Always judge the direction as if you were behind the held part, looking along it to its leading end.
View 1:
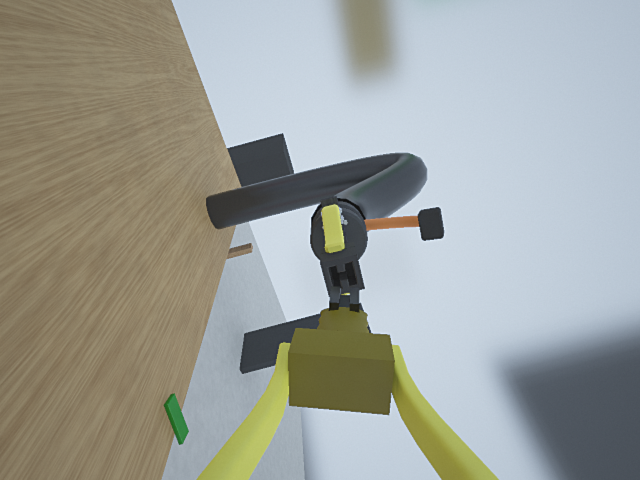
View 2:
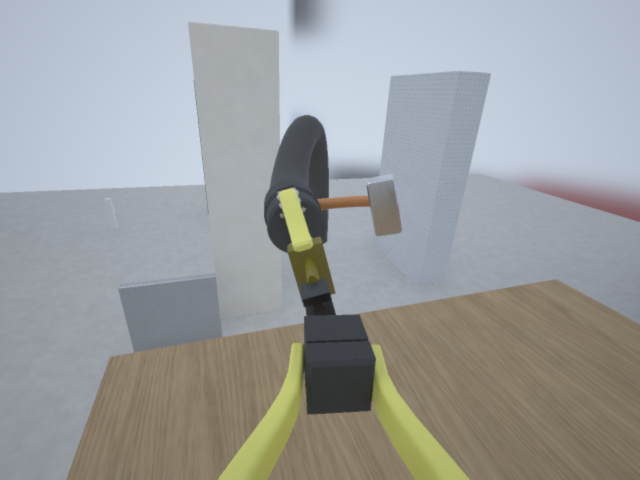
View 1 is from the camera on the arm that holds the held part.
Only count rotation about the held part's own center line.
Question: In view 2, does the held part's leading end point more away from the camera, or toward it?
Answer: Toward
